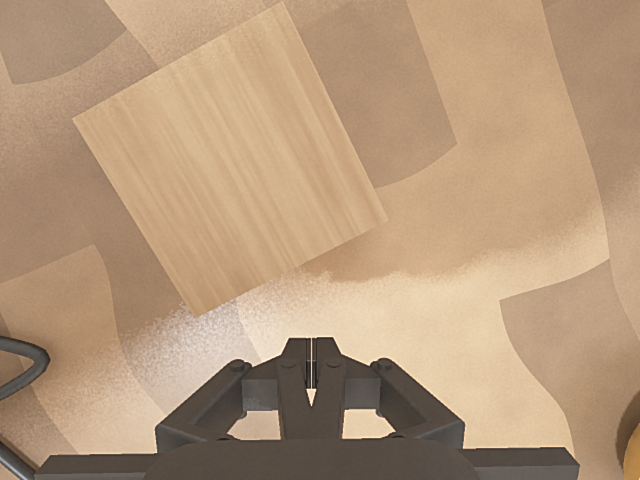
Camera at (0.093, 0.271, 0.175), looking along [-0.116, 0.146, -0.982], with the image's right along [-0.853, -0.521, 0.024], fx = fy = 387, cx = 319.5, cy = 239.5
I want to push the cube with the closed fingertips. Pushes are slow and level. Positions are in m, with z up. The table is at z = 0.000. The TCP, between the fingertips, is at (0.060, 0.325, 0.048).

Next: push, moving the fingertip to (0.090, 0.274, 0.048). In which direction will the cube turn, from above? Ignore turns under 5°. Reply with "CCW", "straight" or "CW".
CCW
